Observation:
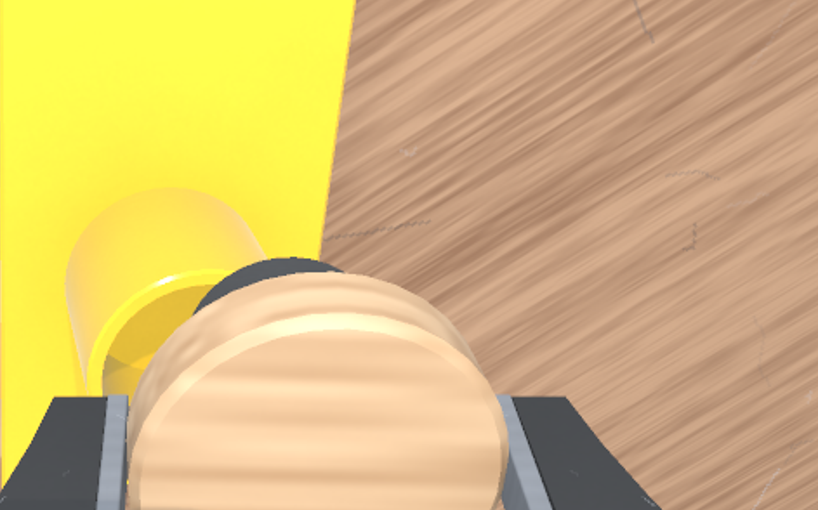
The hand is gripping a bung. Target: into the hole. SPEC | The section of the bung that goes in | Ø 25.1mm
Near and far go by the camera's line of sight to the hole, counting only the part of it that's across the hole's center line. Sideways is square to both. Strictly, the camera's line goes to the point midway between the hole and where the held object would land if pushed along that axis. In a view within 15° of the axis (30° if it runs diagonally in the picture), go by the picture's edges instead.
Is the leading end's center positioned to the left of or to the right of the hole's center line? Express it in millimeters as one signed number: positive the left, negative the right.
-10.0

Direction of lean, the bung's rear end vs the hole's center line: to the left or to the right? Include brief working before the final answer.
Leading end at [282, 347]
20 mm back along its center line: [311, 451]
If it were straight, that would be at [334, 445]
The difference has a component of 24.0 px to the left
At about 10.54 px/mm, that's 24.0 / 10.54 = 2.3 mm
Its rear end leans asin(2.3 / 20) = 7° that way, so its leading end points to the right
So: left

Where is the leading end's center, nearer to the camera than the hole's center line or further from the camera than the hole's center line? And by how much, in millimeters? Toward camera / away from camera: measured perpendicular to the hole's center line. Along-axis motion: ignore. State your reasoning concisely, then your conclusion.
Leading end at [282, 347], hole at [202, 376]
Gap along the axis ≈ 19.7 mm
Pushed straight in, it lands at [242, 272]
Its miss has a component of 77.9 px nearer to the camera
Scale that way ≈ 6.94 px/mm
Offset = 77.9 / 6.94 = 11.2 mm
So: nearer, 11.2 mm

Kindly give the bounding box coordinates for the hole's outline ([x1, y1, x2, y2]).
[102, 285, 300, 461]

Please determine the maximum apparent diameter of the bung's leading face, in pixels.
198 px

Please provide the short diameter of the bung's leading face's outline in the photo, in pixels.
169 px

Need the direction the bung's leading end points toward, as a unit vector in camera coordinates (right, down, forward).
[-0.08, -0.55, 0.83]

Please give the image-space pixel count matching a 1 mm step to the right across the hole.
7.8
